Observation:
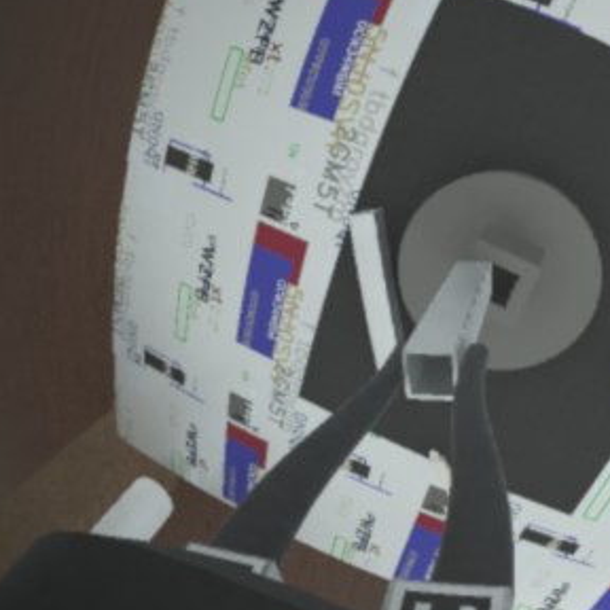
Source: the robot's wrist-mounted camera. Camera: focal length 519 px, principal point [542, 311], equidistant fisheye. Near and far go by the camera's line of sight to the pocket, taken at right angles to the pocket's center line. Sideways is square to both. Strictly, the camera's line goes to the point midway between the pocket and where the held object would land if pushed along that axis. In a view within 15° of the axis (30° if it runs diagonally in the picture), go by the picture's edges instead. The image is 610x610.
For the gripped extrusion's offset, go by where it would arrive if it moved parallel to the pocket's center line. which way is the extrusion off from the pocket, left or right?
left
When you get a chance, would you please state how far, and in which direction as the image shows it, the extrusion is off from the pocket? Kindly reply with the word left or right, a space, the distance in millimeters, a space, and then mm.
left 9 mm
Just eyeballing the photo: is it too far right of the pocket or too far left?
It's too far left.
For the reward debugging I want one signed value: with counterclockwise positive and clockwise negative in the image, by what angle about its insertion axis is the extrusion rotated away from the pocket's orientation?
24°
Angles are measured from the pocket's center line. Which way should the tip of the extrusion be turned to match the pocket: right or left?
Right
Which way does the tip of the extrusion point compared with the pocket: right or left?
Left
